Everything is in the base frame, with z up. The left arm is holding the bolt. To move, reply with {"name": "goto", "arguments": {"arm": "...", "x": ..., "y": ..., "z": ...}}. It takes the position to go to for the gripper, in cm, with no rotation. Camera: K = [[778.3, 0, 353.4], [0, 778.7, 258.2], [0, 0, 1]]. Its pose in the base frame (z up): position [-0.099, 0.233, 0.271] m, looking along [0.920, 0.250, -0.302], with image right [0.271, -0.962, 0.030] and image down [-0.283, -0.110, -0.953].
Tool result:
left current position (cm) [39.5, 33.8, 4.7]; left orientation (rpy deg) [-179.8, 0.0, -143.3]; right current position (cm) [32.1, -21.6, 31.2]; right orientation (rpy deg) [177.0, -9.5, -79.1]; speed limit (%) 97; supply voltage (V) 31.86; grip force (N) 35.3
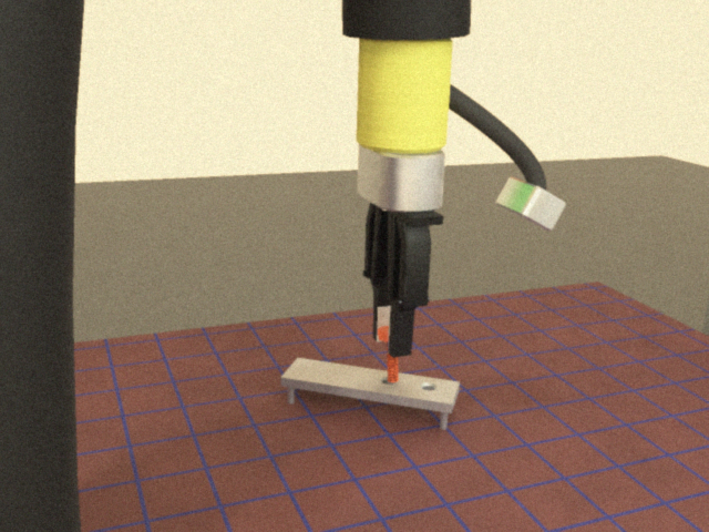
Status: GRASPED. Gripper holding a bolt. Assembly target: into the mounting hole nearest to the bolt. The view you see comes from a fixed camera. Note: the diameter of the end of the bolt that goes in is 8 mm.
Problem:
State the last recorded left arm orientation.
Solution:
[-179.8, 0.0, -143.3]
